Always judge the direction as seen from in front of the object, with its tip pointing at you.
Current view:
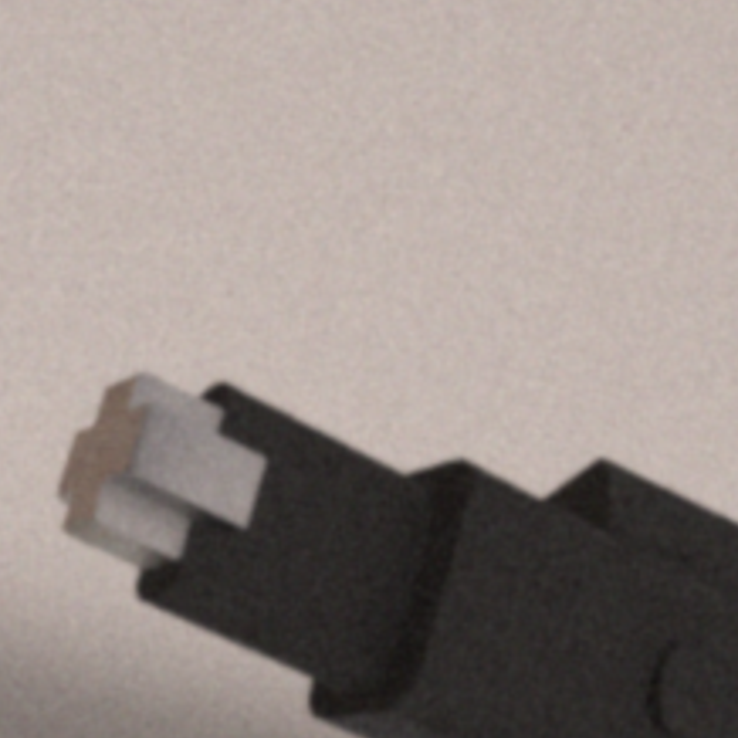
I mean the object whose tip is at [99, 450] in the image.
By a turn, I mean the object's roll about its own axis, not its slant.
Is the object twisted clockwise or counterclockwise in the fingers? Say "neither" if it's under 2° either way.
Clockwise
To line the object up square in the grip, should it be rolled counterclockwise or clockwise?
Counterclockwise
